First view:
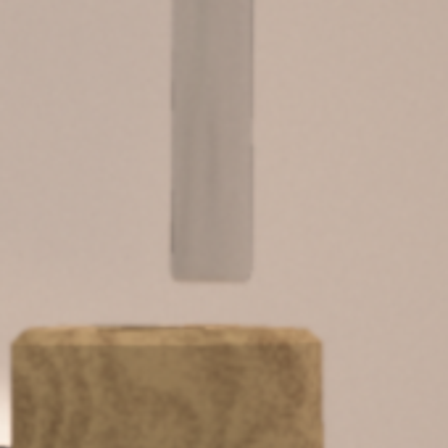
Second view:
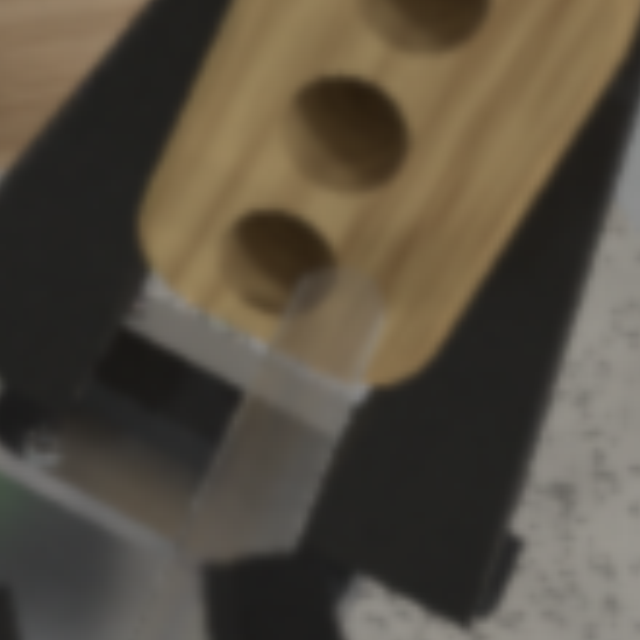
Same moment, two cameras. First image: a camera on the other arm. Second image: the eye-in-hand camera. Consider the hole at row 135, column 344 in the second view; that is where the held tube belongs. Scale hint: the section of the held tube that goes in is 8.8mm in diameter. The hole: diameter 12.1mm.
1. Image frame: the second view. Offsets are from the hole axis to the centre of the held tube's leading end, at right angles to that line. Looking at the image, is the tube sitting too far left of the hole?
No

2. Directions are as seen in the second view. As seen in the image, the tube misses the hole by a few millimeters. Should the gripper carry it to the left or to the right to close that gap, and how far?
To the left, 7.0 mm

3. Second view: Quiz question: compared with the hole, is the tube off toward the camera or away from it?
Away from it
